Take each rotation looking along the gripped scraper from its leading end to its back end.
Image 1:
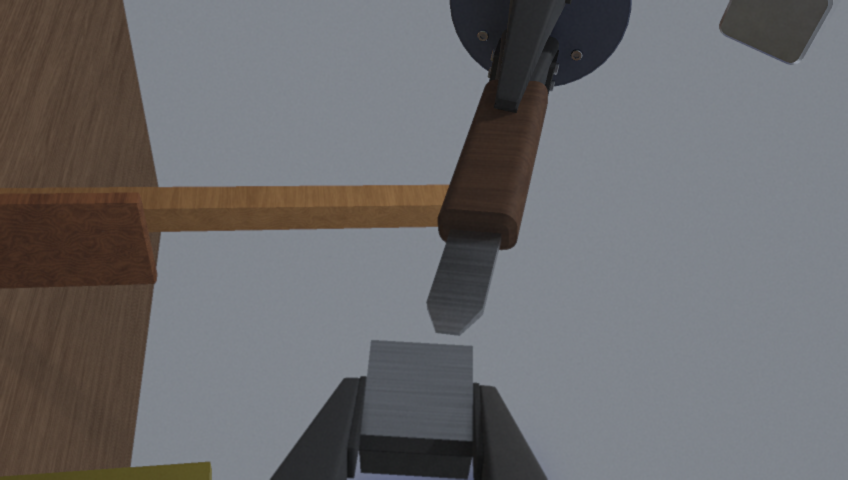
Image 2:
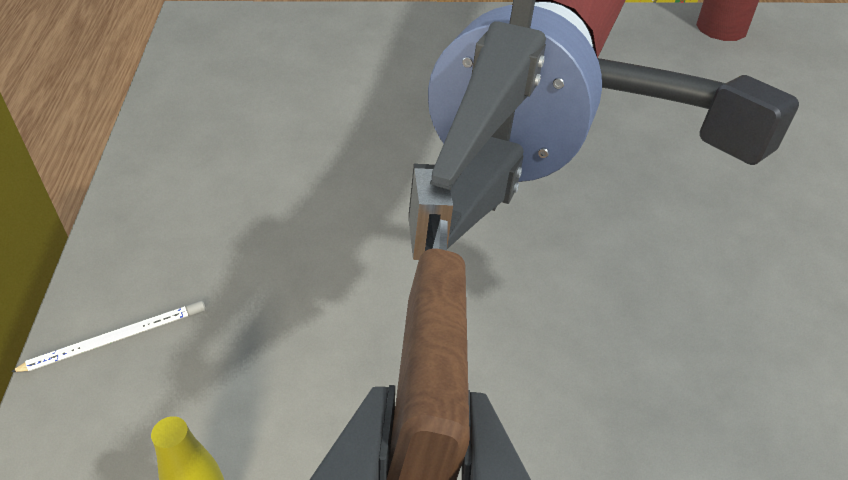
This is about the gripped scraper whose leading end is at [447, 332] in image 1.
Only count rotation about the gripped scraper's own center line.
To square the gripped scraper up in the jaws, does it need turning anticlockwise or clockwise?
clockwise
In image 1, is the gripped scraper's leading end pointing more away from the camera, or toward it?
toward
